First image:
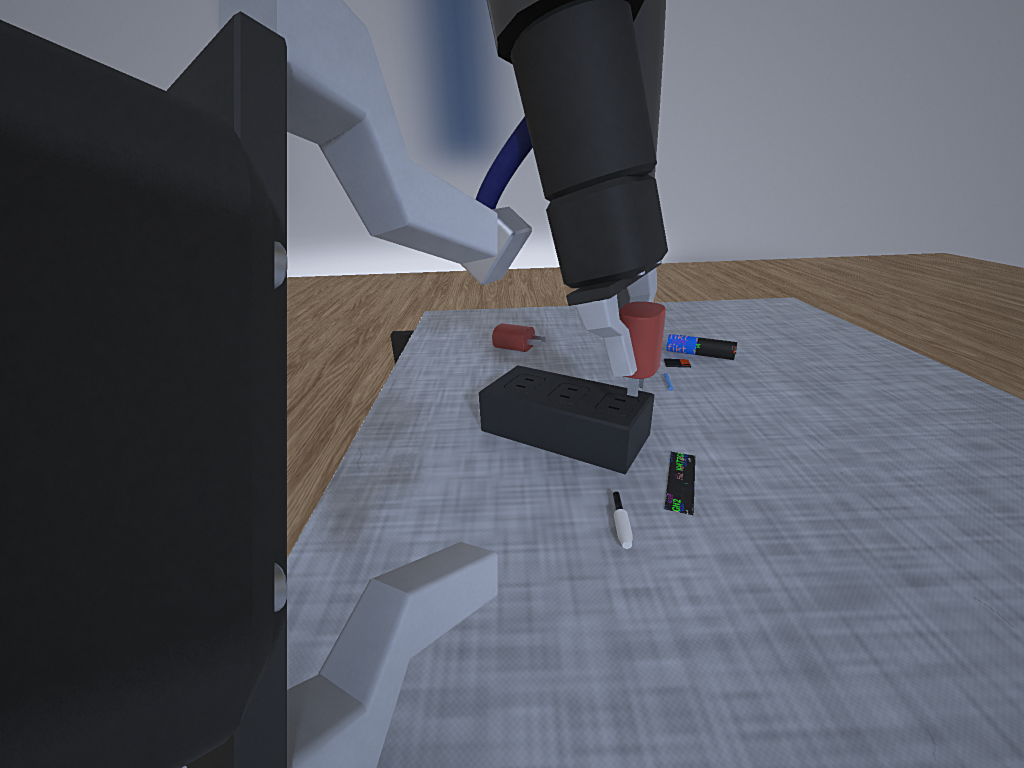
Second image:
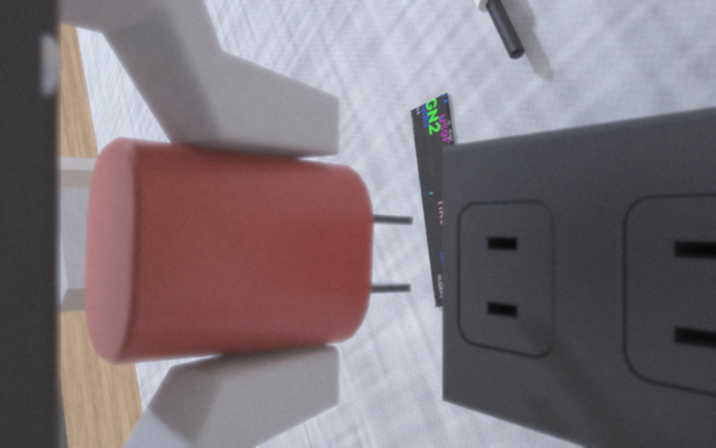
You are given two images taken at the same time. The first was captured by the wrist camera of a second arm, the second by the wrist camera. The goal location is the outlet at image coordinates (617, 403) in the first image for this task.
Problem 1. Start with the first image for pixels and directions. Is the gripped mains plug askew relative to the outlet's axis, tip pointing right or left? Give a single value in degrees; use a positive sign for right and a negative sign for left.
+1
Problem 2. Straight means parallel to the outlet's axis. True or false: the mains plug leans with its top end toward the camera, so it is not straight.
True
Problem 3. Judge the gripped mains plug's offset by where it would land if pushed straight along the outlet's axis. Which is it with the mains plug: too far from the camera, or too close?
Too close to the camera, 8 mm.
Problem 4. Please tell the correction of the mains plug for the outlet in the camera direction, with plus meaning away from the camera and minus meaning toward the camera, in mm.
+8 mm
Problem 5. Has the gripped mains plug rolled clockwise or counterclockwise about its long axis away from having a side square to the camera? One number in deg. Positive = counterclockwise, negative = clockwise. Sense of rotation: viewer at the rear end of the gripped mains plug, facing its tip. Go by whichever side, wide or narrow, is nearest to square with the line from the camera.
-16
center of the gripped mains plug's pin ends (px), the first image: (635, 391)
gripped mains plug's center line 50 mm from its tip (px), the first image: (641, 316)
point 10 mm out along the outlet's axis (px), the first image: (618, 390)
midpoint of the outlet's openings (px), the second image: (501, 276)
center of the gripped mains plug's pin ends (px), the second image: (402, 253)
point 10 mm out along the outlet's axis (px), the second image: (466, 279)
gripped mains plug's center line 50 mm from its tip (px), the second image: (140, 249)
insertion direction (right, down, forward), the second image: [0.80, 0.00, 0.61]
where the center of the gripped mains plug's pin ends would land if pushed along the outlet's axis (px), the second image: (453, 251)
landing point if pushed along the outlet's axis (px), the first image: (633, 411)
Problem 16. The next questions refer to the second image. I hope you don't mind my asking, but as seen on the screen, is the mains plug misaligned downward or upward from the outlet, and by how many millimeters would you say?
Upward, 6 mm
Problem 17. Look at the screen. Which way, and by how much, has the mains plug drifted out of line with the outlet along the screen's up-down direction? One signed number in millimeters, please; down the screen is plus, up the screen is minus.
-6 mm
